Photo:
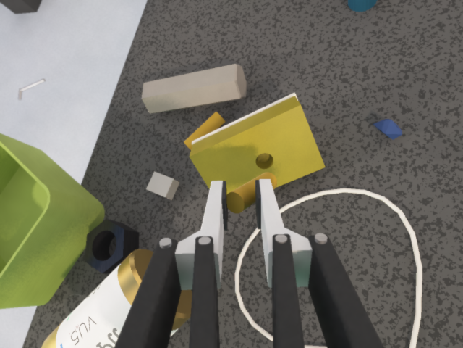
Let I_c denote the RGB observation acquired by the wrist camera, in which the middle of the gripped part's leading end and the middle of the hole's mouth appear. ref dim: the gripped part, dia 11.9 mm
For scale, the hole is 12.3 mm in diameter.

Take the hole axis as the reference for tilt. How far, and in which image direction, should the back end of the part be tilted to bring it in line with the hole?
30° to the right

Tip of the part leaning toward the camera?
No

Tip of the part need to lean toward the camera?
Yes
